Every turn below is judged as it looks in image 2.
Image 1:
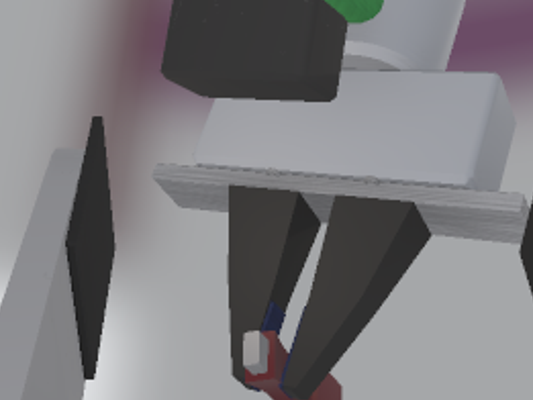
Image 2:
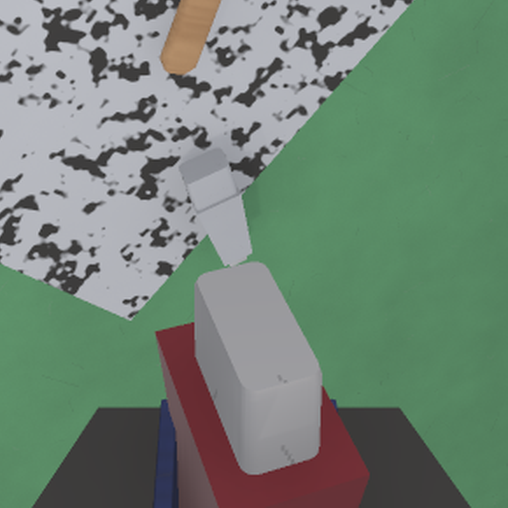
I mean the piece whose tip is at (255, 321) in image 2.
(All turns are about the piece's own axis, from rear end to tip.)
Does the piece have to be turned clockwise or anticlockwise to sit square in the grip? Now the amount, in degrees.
19 deg clockwise
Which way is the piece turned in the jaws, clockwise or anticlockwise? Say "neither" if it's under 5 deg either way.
anticlockwise
